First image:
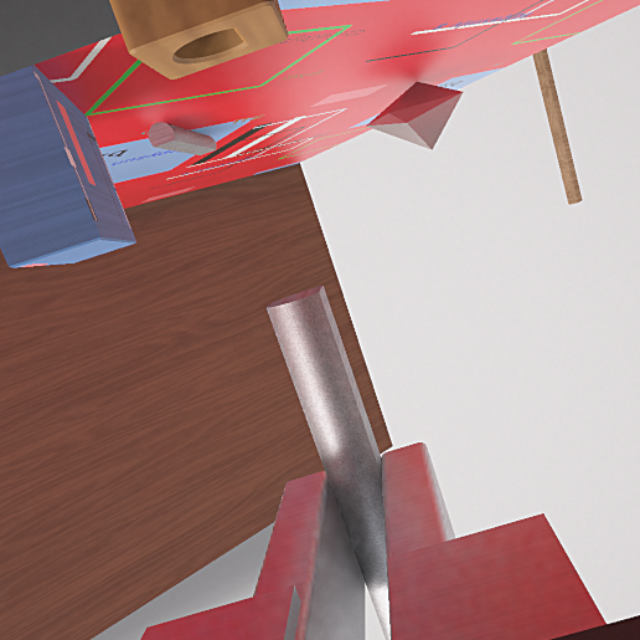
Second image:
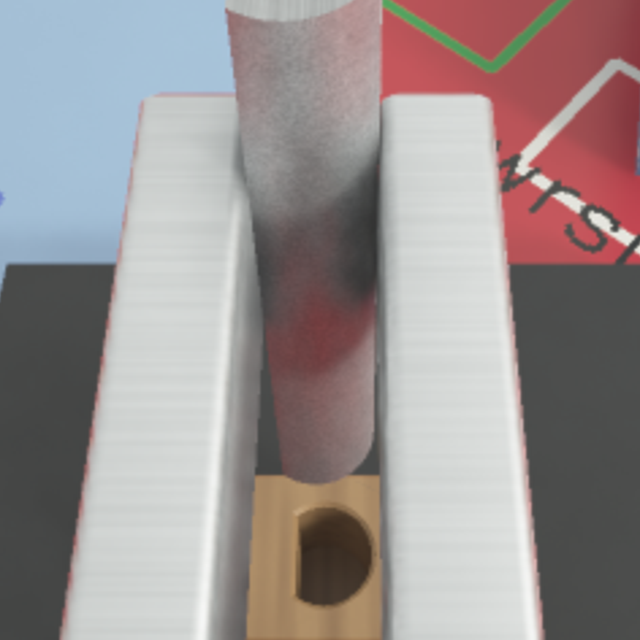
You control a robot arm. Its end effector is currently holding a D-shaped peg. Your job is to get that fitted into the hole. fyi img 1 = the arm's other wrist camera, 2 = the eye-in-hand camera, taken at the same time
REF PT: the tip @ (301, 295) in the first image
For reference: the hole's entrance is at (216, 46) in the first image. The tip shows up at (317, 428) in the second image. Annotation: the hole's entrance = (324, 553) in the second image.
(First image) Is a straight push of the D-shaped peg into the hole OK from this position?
Yes. It's lined up and straight, so guide it straight in.

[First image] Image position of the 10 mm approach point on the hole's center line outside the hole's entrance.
(240, 116)

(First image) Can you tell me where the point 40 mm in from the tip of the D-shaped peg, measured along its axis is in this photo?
(378, 518)

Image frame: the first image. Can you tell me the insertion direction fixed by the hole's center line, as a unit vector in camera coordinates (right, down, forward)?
[-0.30, -0.92, -0.23]

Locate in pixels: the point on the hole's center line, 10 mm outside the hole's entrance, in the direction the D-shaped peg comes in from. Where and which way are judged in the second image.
(322, 525)

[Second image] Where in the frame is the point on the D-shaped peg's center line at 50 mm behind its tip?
(298, 136)

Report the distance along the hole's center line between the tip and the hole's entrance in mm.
37.7 mm

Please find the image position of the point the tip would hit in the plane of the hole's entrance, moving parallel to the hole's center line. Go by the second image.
(324, 553)

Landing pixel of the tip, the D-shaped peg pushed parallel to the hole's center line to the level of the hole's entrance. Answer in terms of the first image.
(216, 46)
